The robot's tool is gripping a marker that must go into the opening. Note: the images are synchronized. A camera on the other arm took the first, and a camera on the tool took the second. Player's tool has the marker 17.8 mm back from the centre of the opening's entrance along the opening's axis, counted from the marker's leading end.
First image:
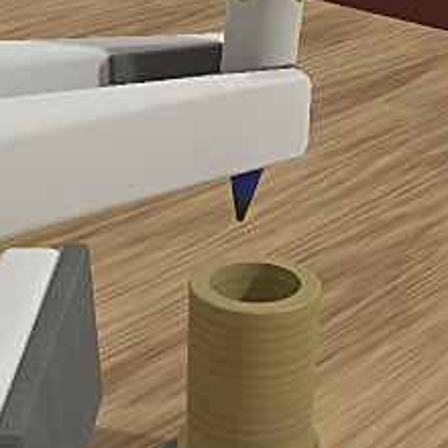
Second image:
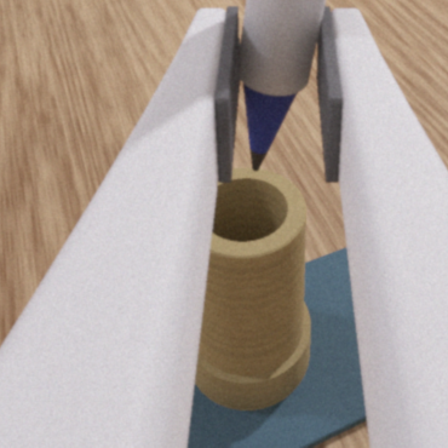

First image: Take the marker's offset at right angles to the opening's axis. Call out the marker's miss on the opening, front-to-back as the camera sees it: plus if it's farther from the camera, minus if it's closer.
-6 mm
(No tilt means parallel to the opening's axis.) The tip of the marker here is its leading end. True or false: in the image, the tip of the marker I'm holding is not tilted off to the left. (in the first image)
False
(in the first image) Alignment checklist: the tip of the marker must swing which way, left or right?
right
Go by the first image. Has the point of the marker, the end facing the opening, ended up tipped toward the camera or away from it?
Away from it
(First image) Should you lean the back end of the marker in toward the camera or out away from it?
away
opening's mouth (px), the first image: [254, 282]
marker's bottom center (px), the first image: [239, 220]
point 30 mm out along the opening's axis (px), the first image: [259, 158]
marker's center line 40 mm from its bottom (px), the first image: [259, 53]
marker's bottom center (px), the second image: [255, 169]
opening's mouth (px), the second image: [244, 208]
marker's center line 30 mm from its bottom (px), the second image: [276, 55]
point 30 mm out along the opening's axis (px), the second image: [241, 107]
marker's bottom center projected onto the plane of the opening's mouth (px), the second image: [256, 227]
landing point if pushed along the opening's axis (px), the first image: [237, 292]
